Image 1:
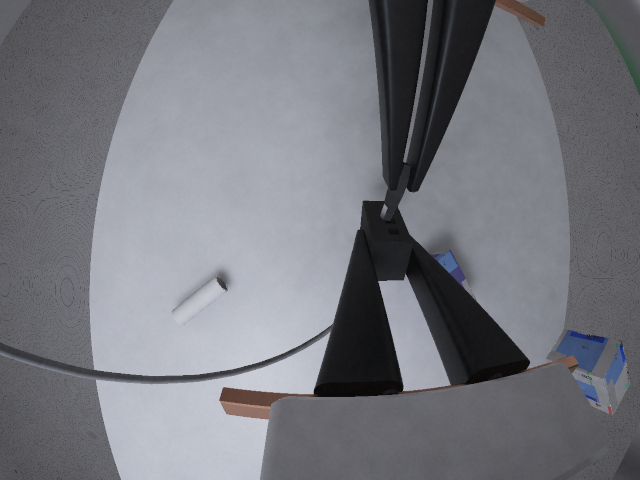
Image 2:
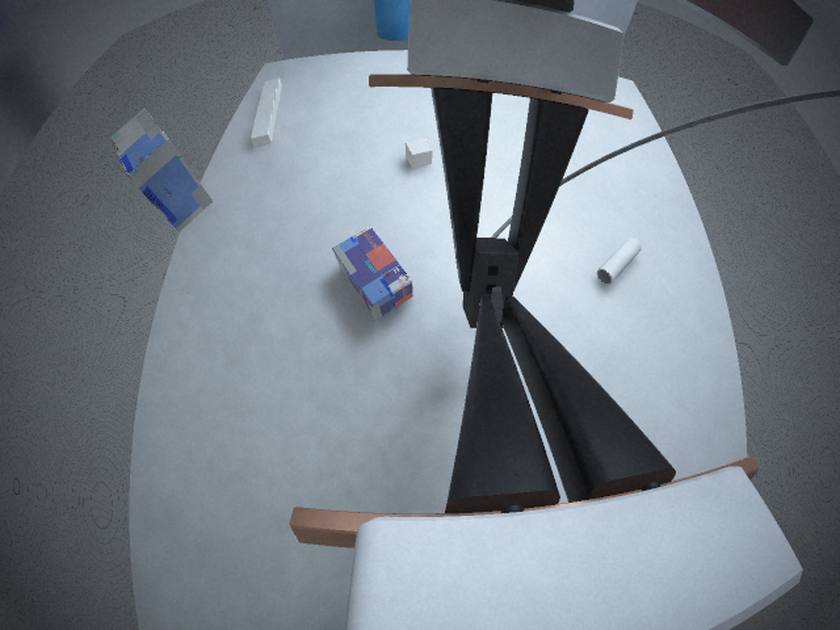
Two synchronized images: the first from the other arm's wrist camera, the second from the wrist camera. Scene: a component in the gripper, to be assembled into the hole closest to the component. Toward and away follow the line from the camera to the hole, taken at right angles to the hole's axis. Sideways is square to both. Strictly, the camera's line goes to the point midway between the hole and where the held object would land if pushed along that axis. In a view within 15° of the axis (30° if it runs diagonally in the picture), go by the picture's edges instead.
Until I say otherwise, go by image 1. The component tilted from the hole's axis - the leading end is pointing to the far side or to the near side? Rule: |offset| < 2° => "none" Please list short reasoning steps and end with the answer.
If it were straight, the component would be seen about 59° from end-on
It's seen about 68° from end-on
Its tail end leans 68 - 59 = 9° to the far side, so its leading end points to the near side
Answer: Near side

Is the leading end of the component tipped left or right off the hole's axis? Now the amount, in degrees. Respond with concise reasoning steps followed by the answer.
Leading end at [385, 218]
30 mm back along its center line: [403, 170]
If it were straight, that would be at [391, 169]
The difference has a component of 12.0 px right
At about 1.9 px/mm, that's 12.0 / 1.9 = 6.3 mm
Its tail end leans asin(6.3 / 30) = 12° that way, so its leading end points left
Answer: Left, 12°
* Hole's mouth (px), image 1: [390, 220]
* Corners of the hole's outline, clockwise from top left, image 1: [384, 218], [393, 218], [395, 223], [386, 223]
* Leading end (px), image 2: [496, 290]
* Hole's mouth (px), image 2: [490, 289]
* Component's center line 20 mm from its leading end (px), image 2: [497, 310]
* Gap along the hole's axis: 1.2 mm
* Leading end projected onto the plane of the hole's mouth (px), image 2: [496, 289]
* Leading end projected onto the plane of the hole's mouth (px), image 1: [384, 220]

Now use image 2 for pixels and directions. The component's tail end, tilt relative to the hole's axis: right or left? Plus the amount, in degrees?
Left, 14°

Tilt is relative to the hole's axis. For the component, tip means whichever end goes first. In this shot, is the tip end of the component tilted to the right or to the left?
It's tilted to the right.

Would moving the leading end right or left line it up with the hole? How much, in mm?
Left, 2.2 mm

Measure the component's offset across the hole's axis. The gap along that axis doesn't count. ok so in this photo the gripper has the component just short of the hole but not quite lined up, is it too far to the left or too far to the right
too far to the right
